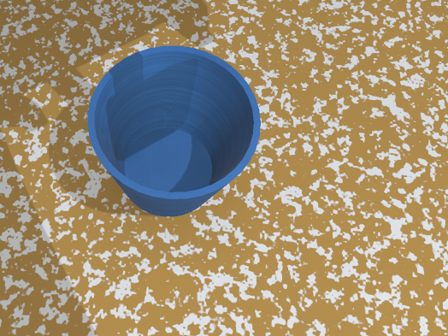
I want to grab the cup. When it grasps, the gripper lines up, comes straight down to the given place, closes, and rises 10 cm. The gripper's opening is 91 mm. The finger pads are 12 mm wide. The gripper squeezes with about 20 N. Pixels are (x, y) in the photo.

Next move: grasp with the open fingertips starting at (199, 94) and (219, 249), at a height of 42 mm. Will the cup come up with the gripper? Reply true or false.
false
